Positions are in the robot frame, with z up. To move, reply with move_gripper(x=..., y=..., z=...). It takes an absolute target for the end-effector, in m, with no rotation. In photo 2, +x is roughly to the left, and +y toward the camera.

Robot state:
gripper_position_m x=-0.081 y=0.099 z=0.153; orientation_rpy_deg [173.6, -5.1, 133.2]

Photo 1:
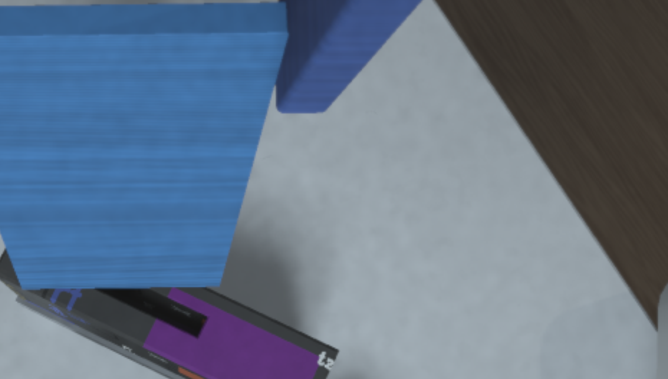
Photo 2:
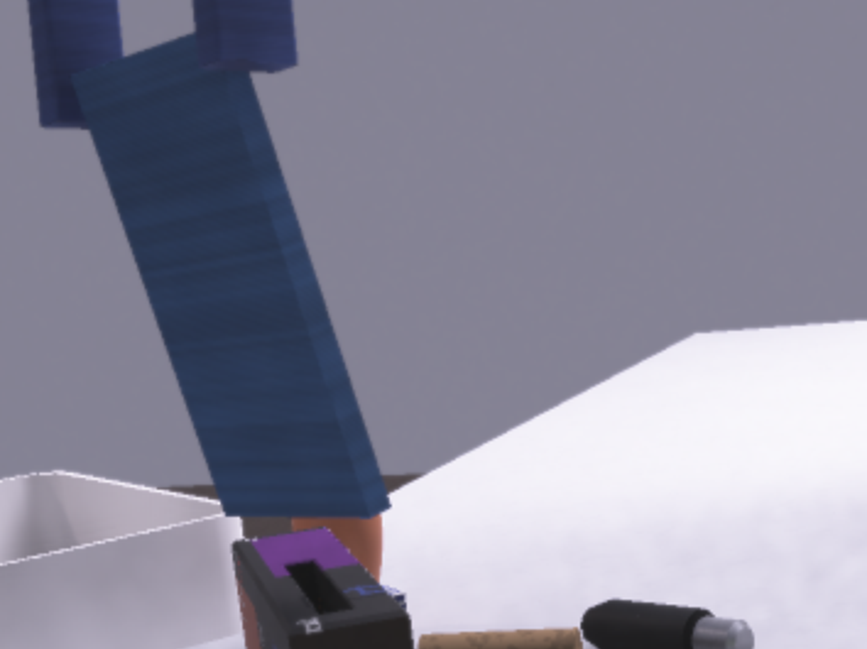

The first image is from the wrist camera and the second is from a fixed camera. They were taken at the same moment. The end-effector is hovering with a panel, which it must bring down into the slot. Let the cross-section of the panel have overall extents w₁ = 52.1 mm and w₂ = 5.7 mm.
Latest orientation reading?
[173.6, -5.1, 133.2]
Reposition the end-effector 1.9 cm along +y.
move_gripper(x=-0.081, y=0.118, z=0.153)
